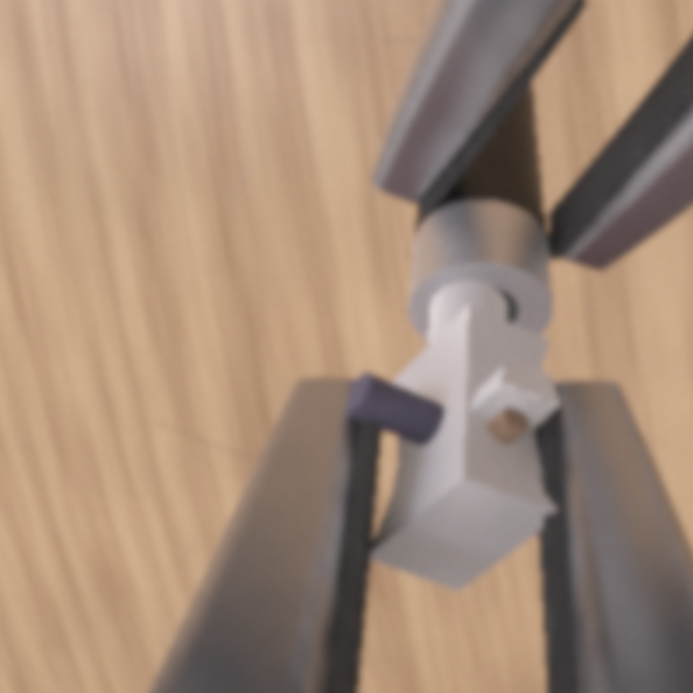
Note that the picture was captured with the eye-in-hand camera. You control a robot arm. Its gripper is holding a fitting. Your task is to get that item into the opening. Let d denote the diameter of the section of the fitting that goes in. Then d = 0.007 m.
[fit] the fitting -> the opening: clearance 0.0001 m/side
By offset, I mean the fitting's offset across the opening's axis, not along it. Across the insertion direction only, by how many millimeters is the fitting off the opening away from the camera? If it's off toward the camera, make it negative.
-1.2 mm

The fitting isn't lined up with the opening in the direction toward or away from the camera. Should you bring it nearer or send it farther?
Farther

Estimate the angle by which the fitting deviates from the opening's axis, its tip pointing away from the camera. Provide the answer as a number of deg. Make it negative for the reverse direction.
2.2
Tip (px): (468, 305)
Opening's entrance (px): (480, 311)
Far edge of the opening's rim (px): (480, 336)
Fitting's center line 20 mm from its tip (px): (464, 450)
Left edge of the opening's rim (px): (442, 311)
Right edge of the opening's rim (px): (519, 311)
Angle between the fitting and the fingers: 3.6°
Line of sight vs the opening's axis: 43.4°
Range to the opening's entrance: 11.8 cm
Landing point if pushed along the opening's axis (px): (468, 303)
